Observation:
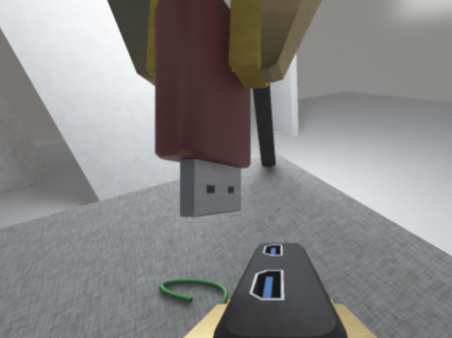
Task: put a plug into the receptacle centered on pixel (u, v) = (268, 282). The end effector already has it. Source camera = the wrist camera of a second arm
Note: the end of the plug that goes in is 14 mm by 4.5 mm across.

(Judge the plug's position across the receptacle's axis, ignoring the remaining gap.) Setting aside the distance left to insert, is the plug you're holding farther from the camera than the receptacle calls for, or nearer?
Nearer
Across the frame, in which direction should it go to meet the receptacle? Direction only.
right
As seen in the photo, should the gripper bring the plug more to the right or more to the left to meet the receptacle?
It should bring it more to the right.
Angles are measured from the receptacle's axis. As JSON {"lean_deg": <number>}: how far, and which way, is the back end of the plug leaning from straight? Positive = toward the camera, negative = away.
{"lean_deg": 2}
